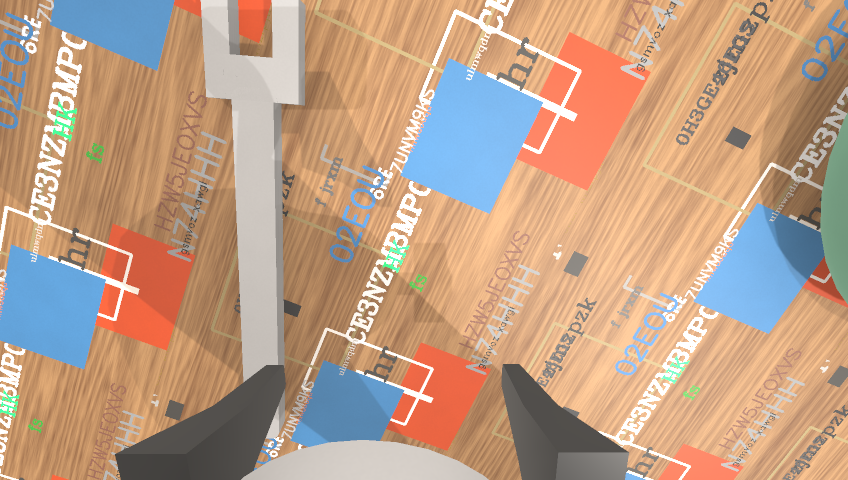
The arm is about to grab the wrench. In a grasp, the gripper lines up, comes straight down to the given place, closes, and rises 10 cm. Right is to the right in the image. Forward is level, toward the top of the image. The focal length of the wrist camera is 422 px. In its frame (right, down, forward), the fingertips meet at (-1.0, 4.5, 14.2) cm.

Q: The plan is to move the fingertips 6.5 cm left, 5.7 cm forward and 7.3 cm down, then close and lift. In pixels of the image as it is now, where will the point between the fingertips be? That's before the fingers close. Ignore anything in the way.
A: (262, 176)

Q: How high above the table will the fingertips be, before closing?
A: 0.5 cm

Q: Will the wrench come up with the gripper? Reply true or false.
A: true

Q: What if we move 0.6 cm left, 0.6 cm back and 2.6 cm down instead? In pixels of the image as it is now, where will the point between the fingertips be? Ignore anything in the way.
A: (382, 349)

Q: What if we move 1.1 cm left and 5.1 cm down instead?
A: (376, 309)

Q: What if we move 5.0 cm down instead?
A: (400, 310)

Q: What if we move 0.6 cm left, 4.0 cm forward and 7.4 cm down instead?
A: (389, 213)

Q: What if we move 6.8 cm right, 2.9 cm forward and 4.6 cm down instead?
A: (561, 251)

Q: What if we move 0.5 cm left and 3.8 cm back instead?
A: (381, 466)

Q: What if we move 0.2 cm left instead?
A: (388, 374)
